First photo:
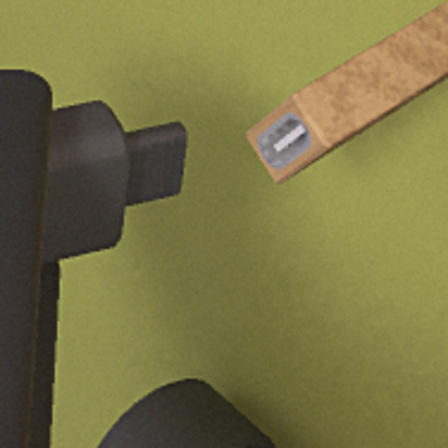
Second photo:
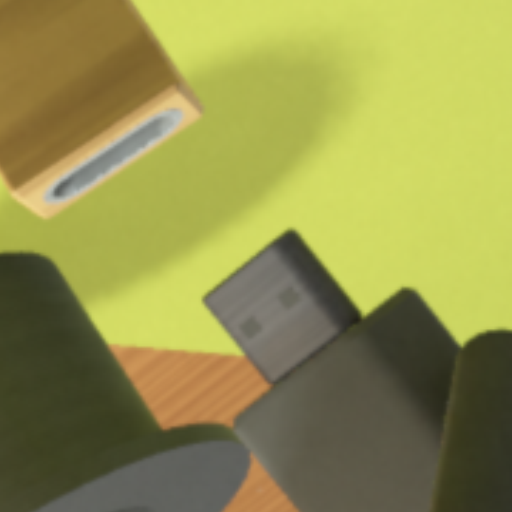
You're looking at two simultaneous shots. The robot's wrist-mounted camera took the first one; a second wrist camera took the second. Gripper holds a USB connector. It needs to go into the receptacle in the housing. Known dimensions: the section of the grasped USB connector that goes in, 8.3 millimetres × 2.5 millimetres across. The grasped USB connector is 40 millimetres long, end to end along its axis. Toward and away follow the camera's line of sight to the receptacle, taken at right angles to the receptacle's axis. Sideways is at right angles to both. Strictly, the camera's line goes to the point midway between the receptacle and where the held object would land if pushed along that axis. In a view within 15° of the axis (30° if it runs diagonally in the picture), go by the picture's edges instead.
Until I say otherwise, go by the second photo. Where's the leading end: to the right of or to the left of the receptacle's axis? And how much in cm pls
Right, 0.30 cm
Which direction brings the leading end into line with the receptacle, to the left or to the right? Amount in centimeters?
Left, 0.30 cm
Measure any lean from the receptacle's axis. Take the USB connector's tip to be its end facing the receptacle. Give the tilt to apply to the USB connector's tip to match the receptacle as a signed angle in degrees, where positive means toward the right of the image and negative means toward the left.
+5.1°
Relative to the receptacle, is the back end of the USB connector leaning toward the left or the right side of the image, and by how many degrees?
Toward the right side, 5.1 degrees
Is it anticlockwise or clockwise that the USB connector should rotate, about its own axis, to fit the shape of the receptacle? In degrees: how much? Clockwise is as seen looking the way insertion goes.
Clockwise, 33.7°
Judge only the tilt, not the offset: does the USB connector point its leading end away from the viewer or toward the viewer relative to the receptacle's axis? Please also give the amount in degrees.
Toward, 16.9°
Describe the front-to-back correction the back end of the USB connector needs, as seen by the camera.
Leaning toward the camera
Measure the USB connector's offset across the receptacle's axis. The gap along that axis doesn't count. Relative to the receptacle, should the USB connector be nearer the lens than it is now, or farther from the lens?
Nearer
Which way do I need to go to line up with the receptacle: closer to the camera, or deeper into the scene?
Closer to the camera.
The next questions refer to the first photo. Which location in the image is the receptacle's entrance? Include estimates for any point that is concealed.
(284, 141)
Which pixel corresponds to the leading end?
(179, 157)
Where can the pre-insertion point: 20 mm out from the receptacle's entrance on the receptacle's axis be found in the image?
(120, 242)
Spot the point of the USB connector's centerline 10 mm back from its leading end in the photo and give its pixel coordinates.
(81, 179)
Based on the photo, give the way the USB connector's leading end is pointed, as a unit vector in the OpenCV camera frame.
[0.91, -0.15, 0.38]
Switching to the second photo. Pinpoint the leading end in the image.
(245, 262)
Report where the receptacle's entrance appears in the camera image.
(113, 155)
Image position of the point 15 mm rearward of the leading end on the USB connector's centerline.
(399, 454)
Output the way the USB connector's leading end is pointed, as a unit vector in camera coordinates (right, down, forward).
[-0.61, -0.79, -0.08]
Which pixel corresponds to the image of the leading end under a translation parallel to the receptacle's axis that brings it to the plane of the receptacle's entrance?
(169, 147)
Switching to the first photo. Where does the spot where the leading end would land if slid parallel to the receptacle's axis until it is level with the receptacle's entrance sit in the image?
(250, 115)
